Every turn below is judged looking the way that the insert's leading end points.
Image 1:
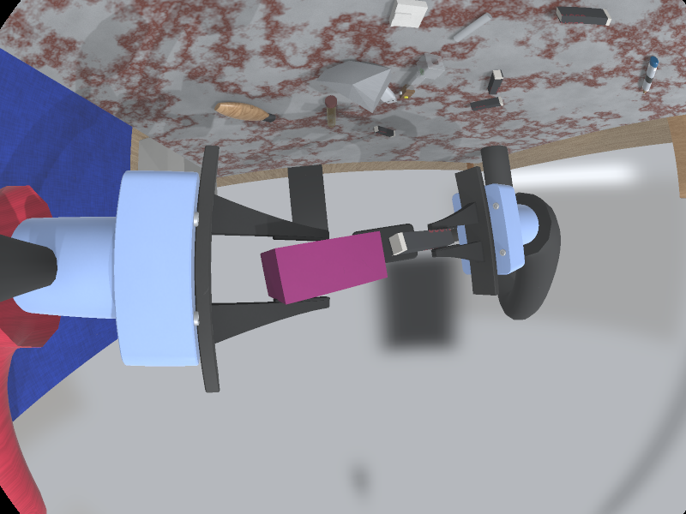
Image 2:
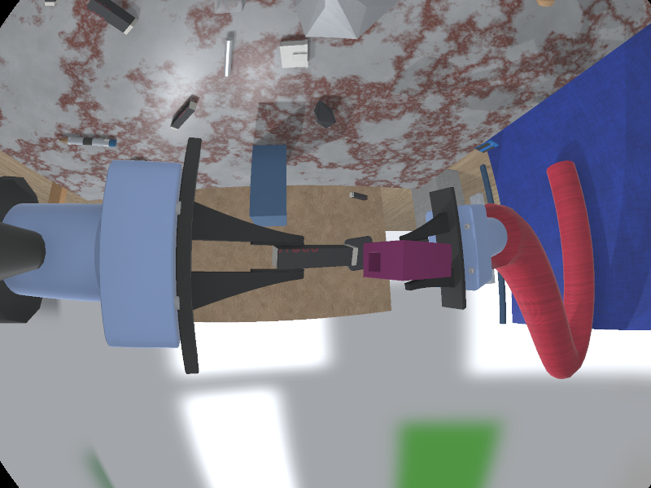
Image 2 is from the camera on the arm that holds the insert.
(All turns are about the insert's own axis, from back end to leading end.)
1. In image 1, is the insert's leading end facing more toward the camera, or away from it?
Toward
